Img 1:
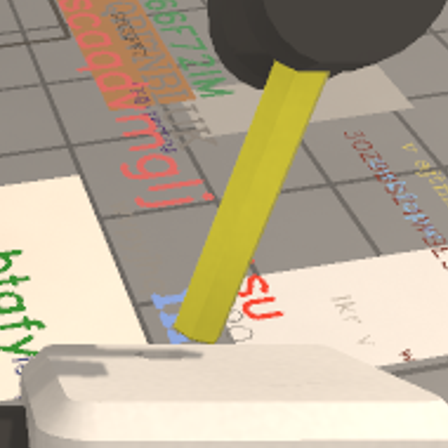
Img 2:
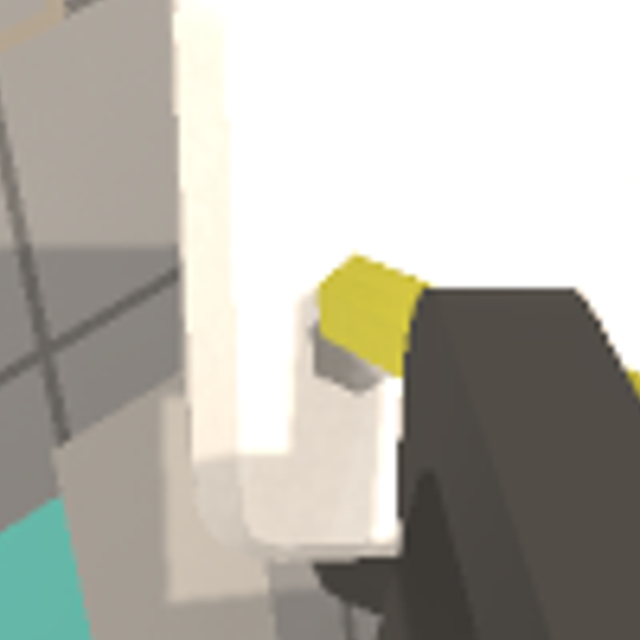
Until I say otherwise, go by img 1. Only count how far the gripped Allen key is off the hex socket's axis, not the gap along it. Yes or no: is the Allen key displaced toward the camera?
No
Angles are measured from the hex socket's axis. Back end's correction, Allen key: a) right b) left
b
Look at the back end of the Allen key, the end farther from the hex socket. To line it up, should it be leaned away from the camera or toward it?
Away
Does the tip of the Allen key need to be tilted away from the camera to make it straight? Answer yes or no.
no
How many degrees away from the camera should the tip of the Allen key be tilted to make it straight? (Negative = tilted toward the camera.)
-11°
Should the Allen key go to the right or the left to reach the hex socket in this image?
The left
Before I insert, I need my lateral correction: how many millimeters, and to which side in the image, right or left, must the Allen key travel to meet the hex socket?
3.1 mm, left
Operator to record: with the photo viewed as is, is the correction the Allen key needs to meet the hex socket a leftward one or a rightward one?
Leftward
